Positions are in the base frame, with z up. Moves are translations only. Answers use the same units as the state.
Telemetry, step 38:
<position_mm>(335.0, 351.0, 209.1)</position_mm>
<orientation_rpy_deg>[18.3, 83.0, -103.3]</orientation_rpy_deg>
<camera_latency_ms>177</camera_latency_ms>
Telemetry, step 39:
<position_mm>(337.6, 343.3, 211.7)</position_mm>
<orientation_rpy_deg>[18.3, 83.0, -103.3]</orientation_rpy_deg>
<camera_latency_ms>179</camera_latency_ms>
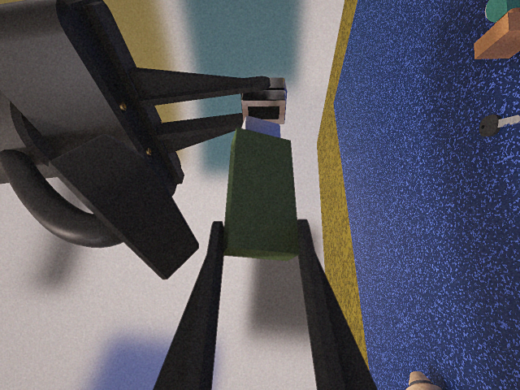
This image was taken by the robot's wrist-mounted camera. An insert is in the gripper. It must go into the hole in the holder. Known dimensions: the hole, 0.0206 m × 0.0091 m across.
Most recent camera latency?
179 ms
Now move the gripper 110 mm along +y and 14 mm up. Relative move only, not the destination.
(0.0, 110.0, 14.0)
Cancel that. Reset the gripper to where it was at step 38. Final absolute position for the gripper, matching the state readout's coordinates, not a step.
(335.0, 351.0, 209.1)
